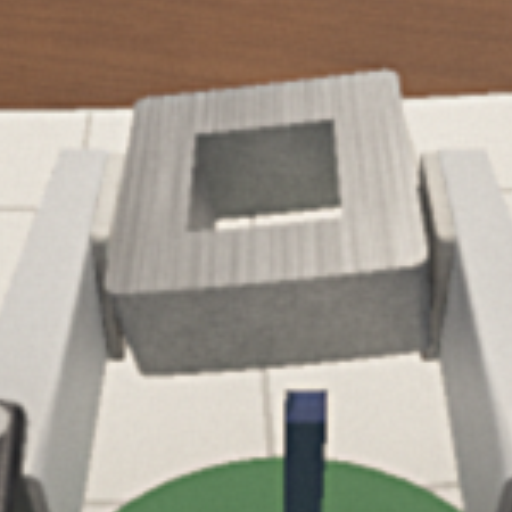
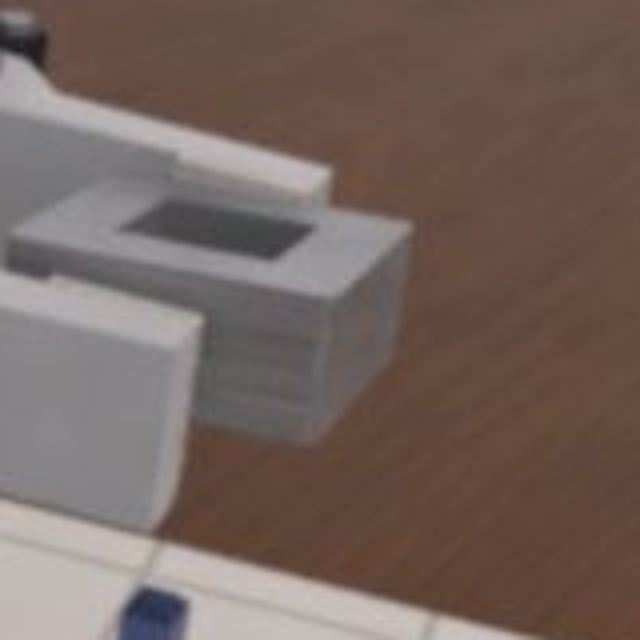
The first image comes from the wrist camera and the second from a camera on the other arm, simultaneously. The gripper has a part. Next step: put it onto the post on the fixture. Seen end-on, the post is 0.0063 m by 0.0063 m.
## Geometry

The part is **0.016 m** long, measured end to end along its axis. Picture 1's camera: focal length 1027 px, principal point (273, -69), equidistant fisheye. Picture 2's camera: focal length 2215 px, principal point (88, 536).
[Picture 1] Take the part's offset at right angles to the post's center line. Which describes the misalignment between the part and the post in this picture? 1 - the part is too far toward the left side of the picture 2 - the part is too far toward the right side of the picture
1

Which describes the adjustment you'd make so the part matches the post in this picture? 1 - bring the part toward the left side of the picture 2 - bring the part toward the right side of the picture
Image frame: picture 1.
2

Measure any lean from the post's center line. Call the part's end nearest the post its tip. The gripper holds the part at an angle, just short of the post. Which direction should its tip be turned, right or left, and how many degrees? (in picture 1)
Left, 8 degrees

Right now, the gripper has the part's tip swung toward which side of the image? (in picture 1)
Right

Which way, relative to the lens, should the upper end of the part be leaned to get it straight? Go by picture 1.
Away from the lens

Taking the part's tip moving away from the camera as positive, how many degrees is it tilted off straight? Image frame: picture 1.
4°

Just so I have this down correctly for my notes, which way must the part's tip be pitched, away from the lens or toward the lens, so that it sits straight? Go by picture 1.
Toward
